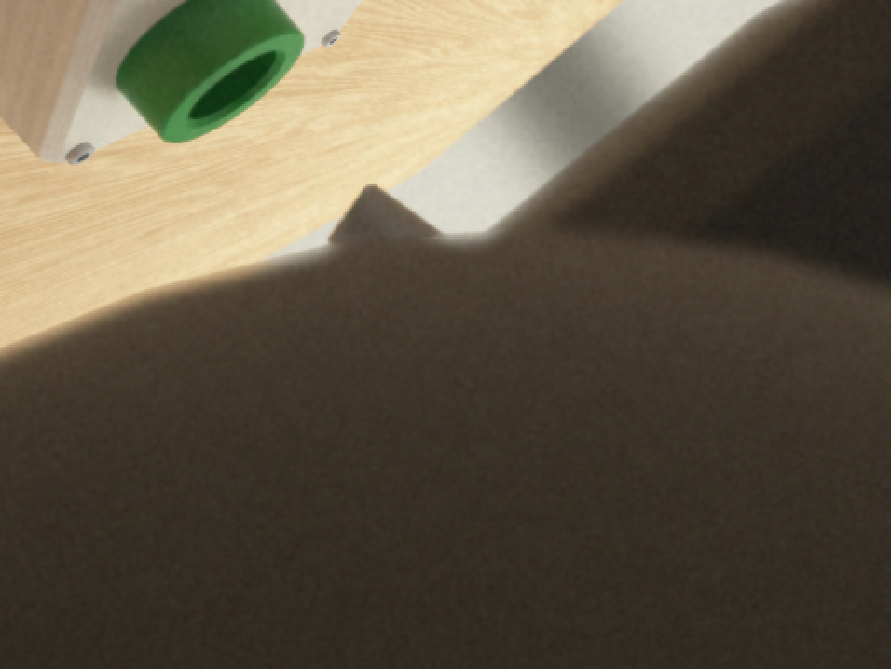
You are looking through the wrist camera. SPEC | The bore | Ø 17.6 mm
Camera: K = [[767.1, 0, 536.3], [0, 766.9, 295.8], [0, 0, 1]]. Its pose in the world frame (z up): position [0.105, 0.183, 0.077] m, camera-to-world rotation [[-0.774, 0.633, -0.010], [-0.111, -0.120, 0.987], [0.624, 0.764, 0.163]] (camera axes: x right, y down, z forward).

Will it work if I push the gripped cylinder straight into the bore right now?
No. Swing the gripped cylinder's tail end 15° left and 6° toward the camera, pivoting on its tip. Move the gripped cylinder 2.6 mm toward the camera. Then slide it straight in.
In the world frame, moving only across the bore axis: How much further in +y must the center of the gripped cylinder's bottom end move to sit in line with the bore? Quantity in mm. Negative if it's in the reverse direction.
-2.7
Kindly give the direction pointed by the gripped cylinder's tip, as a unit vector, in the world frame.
[0.25, -0.14, -0.96]
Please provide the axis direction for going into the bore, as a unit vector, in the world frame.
[0.00, 0.00, -1.00]
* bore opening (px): [237, 89]
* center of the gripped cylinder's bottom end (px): [346, 211]
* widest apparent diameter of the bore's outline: 109 px
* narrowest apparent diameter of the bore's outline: 31 px
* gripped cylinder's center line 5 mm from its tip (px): [370, 228]
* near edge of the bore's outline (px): [226, 77]
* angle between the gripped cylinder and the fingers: 100°
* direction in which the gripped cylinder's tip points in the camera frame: [-0.77, -0.56, -0.29]
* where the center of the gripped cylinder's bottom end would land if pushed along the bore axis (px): [243, 90]
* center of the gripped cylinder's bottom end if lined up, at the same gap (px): [342, 213]
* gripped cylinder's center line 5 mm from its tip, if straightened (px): [365, 234]
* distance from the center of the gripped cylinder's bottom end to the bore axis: 2.7 mm
